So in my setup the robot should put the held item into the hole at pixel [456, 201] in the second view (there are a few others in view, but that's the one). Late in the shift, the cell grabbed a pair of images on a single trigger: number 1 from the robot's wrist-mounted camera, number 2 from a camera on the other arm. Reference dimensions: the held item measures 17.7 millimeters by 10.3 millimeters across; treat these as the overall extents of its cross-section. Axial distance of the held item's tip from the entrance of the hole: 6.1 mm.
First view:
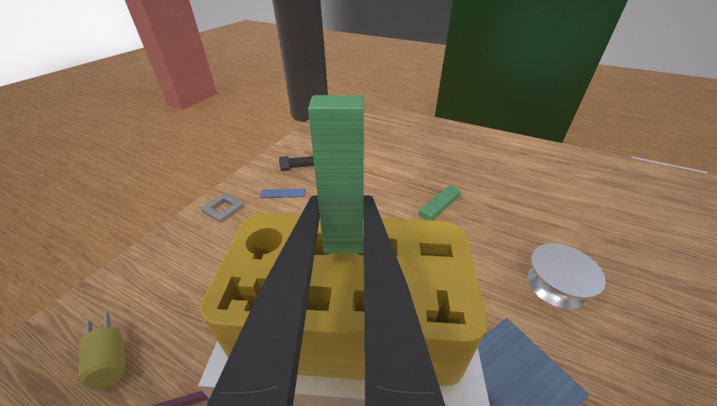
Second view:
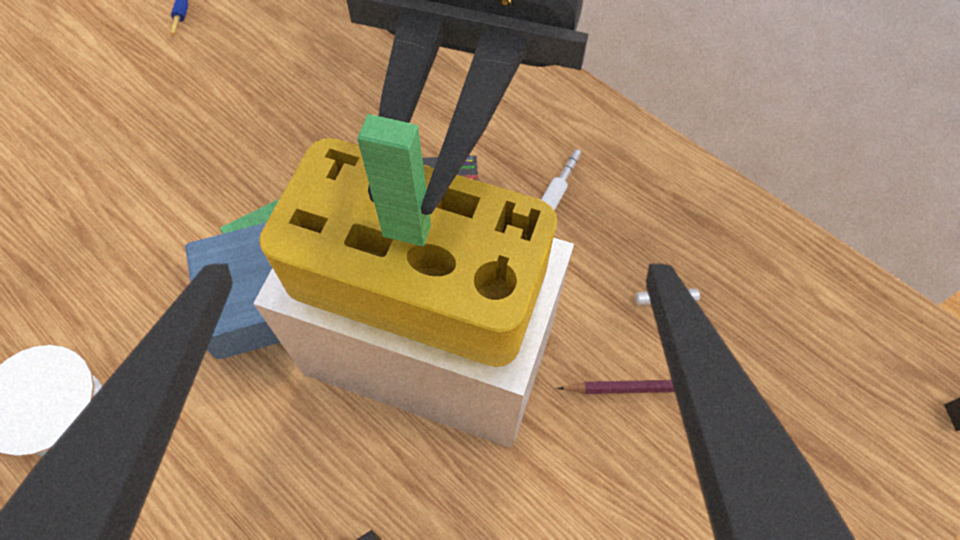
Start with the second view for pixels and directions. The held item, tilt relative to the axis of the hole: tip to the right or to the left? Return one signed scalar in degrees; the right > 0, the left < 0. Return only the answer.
0
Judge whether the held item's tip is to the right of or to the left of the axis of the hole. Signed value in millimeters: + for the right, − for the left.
-22.0
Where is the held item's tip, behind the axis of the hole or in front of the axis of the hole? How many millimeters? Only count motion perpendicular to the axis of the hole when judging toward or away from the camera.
15.9 mm in front
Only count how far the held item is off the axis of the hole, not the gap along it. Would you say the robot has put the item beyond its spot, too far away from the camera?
No
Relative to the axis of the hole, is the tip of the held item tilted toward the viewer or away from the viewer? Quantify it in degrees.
1° away
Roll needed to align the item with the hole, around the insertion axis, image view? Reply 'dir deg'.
cw 4
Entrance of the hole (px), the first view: (308, 297)
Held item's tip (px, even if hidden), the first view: (343, 246)
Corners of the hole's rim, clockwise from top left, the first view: (289, 284), (332, 287), (328, 311), (282, 308)
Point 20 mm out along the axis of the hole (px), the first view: (302, 267)
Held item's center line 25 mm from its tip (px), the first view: (341, 204)
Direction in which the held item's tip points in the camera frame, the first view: [0.00, 0.78, 0.63]
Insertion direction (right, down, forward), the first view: [0.00, 0.77, 0.64]
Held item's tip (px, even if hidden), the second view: (407, 231)
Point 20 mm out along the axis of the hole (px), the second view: (454, 176)
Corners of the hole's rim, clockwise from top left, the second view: (440, 185), (480, 197), (472, 218), (431, 206)
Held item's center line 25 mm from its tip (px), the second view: (401, 200)
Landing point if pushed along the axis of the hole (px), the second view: (408, 239)
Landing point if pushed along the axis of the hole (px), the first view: (344, 254)
